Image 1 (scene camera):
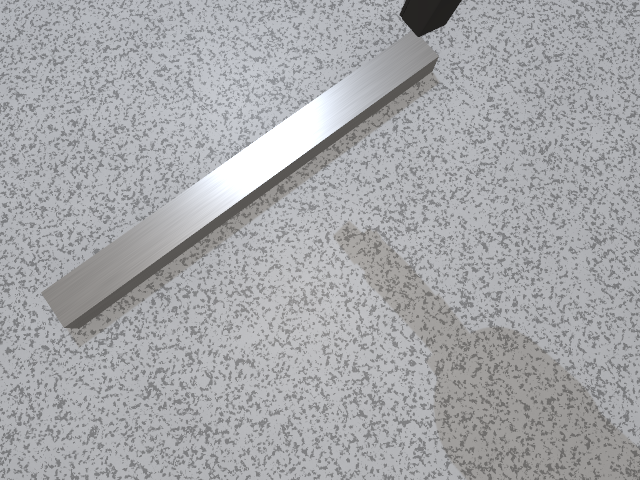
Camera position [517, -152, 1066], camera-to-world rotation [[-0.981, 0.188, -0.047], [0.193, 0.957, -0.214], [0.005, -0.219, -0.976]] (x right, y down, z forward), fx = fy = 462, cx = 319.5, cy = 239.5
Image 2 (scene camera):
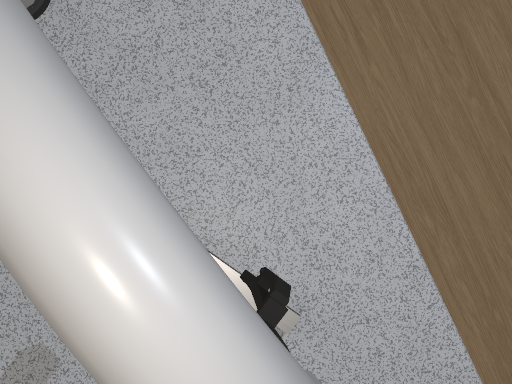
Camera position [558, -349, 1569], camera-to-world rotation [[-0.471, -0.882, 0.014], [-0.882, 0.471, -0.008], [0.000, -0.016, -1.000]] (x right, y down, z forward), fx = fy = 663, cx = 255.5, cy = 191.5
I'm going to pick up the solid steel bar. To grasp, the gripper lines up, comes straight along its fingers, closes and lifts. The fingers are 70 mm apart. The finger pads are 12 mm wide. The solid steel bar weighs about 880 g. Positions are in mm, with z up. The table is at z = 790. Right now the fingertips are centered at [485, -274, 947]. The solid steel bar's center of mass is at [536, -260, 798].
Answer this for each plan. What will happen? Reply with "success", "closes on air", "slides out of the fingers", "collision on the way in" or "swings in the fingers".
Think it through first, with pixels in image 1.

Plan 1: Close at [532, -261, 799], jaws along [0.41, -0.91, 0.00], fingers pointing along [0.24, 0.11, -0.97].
Open fingertips: [228, 127] and [292, 214]
Their height above the table: 9 mm
Way in: clear.
The fingers overlap it by 9 mm from their tips.
Width at the pads: 24 mm
Once gripped, the pads press on it head-on.
Weight: about 880 g
Center of mass: [254, 172]
The pads can hold that.
Answer: success
